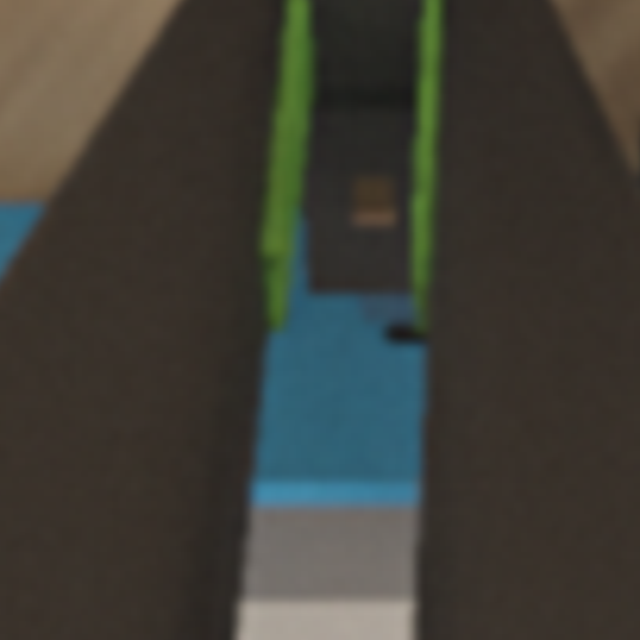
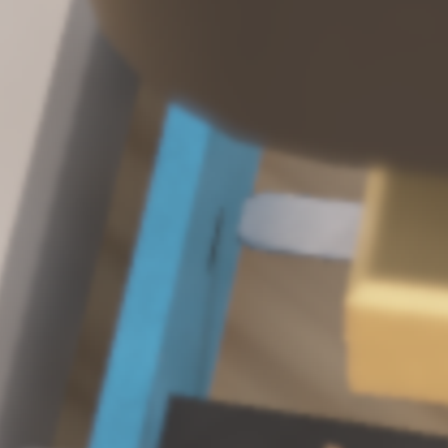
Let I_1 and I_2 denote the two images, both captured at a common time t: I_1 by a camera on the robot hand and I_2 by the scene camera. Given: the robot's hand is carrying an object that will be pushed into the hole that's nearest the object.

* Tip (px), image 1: [391, 318]
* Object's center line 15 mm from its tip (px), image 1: [380, 157]
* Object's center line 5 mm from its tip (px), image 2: [330, 229]
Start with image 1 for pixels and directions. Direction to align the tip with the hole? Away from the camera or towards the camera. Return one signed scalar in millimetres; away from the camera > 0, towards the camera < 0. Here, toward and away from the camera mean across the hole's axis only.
-0.4
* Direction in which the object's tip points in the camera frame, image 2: [-0.99, -0.12, 0.04]
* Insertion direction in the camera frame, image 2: [-0.99, -0.12, 0.04]
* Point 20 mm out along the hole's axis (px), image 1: [412, 116]
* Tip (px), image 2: [242, 219]
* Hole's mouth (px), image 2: [215, 240]
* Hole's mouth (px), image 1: [421, 333]
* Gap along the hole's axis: 1.2 mm
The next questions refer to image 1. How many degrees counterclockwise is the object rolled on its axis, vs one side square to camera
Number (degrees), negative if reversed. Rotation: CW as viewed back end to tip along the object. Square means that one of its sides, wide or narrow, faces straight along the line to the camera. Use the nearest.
-6
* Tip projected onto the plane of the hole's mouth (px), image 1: [391, 330]
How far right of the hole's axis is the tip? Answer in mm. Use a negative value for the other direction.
-1.7
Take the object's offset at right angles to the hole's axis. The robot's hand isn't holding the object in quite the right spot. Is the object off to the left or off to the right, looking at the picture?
It's off to the left.
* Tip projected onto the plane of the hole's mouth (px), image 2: [221, 216]
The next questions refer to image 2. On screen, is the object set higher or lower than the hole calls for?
higher
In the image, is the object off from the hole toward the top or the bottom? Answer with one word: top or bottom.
top
